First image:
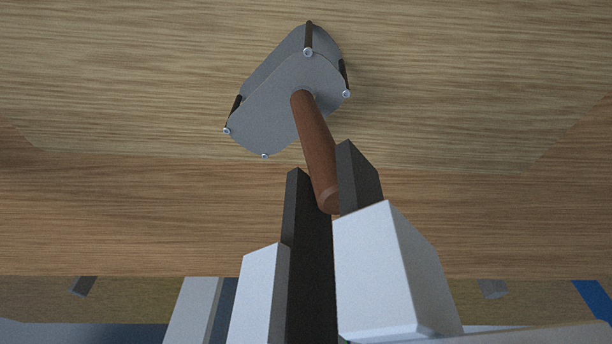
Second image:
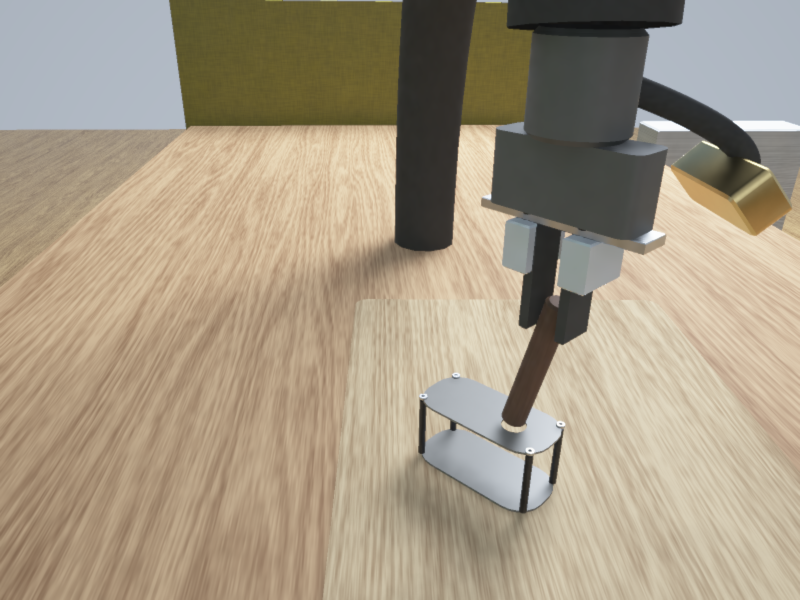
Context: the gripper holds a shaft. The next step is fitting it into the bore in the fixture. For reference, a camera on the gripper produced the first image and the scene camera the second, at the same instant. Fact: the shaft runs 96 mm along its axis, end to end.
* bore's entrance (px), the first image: [303, 96]
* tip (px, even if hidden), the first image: [301, 100]
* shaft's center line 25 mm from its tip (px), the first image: [307, 117]
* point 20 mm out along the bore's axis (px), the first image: [302, 114]
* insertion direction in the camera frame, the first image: [0.00, -0.74, 0.67]
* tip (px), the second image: [512, 419]
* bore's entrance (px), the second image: [514, 424]
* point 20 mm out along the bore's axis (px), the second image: [516, 398]
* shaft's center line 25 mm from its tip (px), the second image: [524, 391]
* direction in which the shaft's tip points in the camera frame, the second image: [-0.18, 0.80, 0.58]
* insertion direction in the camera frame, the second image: [-0.01, 0.90, 0.43]
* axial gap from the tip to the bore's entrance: 3.2 mm
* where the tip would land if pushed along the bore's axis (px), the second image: [512, 423]
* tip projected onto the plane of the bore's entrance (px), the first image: [301, 97]
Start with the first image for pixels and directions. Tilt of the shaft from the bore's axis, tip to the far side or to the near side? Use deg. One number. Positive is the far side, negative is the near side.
+10
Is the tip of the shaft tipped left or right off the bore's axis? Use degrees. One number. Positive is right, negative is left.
-10
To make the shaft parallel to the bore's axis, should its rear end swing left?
yes
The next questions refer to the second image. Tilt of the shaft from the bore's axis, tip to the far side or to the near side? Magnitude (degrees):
8 deg to the far side
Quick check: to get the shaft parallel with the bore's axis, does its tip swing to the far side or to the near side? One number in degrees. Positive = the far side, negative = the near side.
-8
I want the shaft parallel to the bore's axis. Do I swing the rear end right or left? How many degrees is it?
12 deg left
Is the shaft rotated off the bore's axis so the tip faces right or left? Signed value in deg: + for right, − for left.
-12
